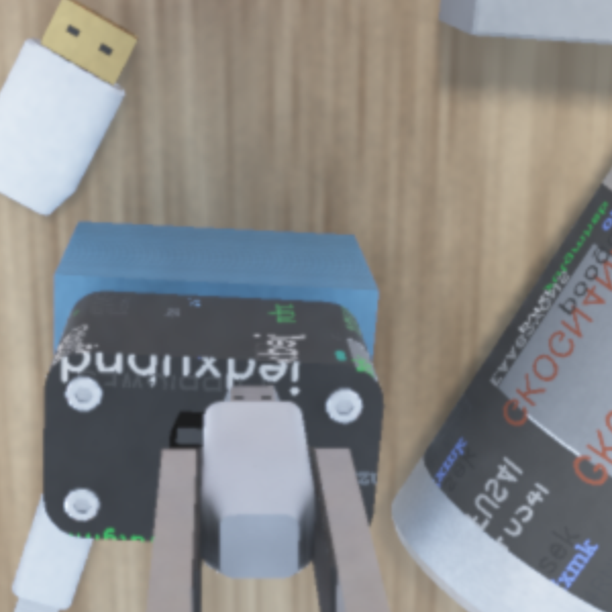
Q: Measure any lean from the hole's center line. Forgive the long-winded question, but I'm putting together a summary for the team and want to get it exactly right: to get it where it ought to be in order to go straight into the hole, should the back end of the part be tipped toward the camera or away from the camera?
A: Away
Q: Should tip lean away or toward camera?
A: toward
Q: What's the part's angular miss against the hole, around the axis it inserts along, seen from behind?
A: 3 degrees counterclockwise
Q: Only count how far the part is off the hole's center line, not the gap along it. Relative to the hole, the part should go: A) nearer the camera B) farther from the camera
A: B
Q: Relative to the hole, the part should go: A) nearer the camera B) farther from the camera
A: B
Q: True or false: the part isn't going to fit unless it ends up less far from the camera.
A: False
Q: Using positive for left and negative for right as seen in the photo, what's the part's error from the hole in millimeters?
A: -6.9 mm
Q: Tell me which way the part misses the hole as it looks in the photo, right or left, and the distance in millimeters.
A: Right, 6.9 millimeters
